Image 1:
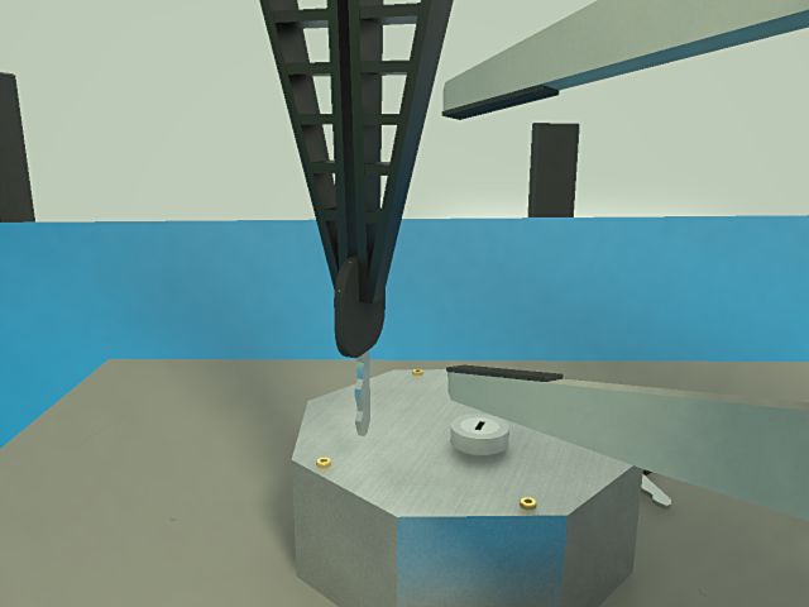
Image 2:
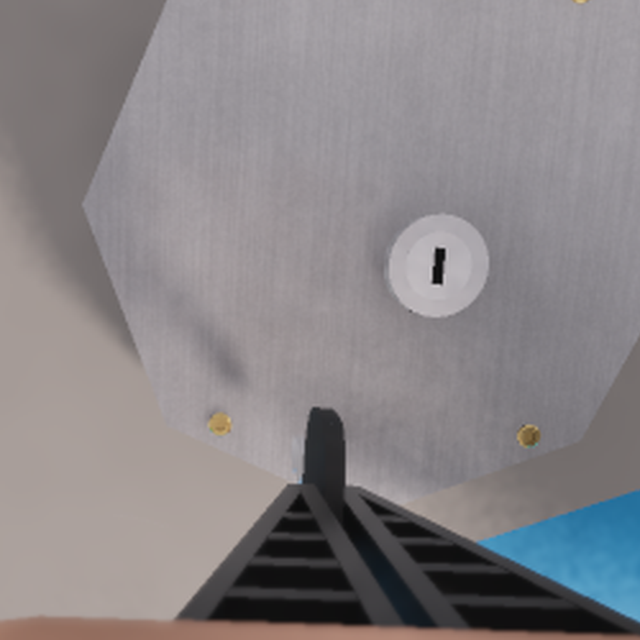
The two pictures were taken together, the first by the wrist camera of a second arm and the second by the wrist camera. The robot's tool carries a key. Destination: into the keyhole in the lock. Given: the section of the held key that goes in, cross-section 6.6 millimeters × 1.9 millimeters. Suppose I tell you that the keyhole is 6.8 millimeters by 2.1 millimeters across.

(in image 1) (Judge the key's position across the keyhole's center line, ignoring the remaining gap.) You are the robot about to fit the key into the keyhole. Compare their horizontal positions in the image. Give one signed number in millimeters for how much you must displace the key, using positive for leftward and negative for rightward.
-35.9 mm
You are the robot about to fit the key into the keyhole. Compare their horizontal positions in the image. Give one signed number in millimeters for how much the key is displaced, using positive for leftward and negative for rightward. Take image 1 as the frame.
+35.9 mm
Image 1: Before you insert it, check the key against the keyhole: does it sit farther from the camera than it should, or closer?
Closer
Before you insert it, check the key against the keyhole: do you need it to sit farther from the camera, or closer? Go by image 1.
Farther
